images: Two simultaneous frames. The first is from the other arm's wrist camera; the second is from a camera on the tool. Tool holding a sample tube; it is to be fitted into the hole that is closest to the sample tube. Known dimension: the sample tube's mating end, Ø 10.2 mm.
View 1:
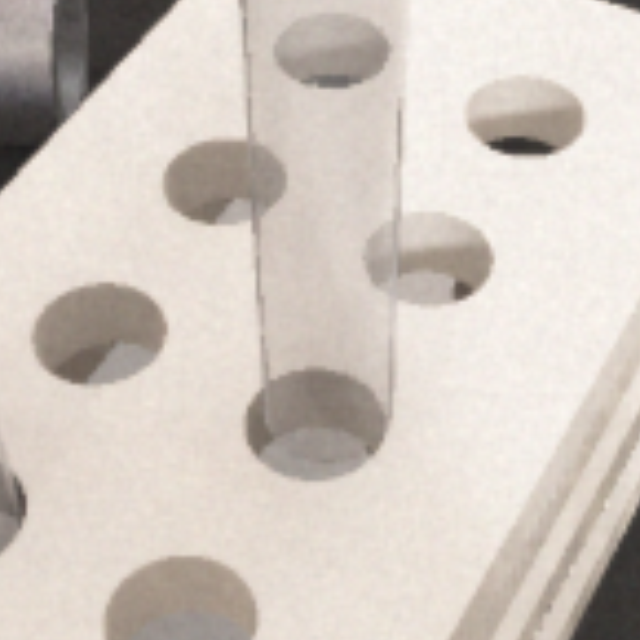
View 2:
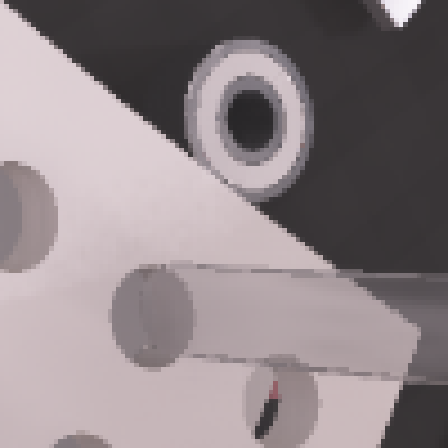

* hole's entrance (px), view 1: [314, 423]
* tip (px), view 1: [328, 415]
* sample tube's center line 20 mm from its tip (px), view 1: [326, 240]
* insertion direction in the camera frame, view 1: [0.01, 0.64, 0.77]
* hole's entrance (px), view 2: [153, 317]
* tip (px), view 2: [173, 308]
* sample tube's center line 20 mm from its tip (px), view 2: [283, 318]
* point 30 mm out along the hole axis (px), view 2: [319, 335]
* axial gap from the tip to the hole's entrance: 2.5 mm
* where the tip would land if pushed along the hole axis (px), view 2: [161, 307]
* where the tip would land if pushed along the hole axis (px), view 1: [328, 434]

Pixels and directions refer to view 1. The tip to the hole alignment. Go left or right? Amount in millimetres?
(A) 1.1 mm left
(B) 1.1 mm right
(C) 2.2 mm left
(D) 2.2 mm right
A

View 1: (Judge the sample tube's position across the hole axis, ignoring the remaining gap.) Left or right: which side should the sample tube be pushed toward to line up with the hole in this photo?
left

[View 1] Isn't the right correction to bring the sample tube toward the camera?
No

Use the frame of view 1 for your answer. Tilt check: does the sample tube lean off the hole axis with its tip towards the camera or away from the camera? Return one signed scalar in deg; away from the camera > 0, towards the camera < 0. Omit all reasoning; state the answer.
0
